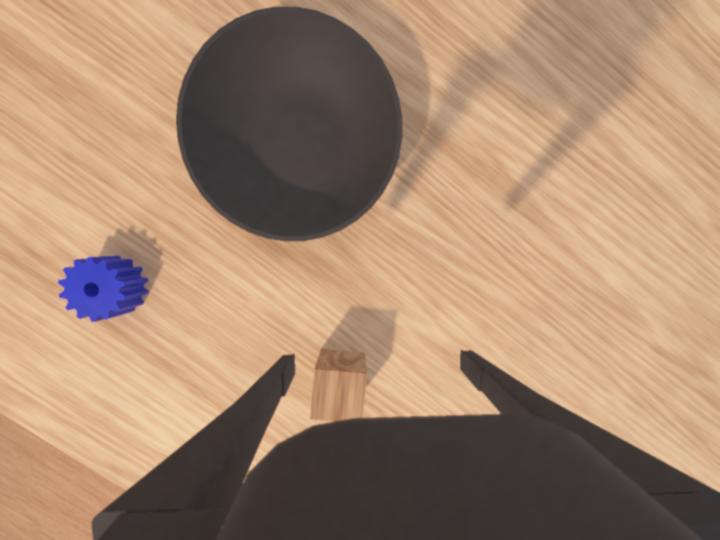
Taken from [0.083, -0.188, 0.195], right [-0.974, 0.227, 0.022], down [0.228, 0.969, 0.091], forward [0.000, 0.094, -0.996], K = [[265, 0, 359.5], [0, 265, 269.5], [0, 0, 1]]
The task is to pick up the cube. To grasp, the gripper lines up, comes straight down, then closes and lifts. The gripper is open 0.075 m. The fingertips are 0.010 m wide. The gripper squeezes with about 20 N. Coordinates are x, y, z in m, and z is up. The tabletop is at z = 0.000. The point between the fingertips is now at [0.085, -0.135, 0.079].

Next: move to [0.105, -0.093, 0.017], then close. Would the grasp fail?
No

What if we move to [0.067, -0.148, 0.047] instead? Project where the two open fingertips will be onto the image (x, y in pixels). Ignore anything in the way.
[333, 310] and [464, 307]

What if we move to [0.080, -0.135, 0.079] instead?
[305, 361] and [469, 357]

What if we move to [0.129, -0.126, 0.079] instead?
[205, 404] and [369, 400]

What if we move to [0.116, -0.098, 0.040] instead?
[274, 404] and [396, 401]

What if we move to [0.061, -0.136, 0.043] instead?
[348, 325] and [475, 323]

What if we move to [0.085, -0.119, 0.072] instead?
[306, 388] and [460, 384]

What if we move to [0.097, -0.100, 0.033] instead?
[305, 386] and [422, 383]

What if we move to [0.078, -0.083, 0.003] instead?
[342, 381] and [441, 378]
